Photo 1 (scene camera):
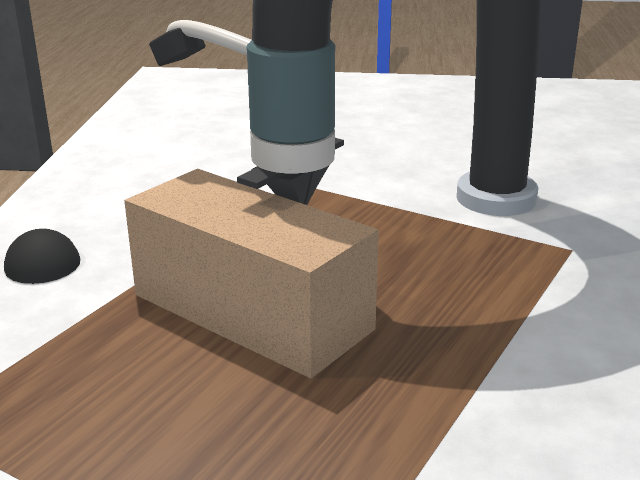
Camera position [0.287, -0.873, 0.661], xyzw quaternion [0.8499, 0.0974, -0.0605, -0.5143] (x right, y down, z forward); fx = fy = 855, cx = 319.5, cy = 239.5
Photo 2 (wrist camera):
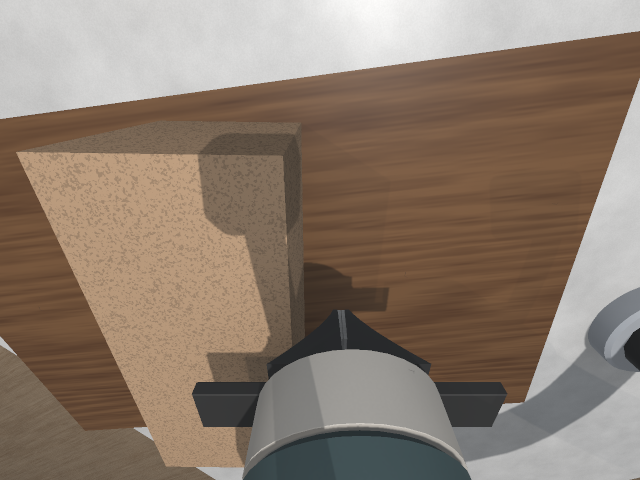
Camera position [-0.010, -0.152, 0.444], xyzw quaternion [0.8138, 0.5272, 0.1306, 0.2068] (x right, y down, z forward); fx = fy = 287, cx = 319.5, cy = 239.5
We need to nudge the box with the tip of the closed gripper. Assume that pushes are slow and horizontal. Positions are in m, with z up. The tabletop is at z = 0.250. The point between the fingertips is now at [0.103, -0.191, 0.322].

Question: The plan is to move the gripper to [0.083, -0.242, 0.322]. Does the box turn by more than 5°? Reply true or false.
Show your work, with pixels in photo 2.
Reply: The push goes from [340, 320] to [245, 324].
In photo 2, it goes mostly left.
The center of mass is at [231, 300]. Projected to the push's height, it's at [220, 327].
The push's line passes through the center of mass.
Pushing left, through the center of mass, slides it with almost no turn.
Answer: false

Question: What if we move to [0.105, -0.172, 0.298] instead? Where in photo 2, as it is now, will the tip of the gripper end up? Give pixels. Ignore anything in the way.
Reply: [366, 286]

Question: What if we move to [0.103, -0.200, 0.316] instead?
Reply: [325, 318]
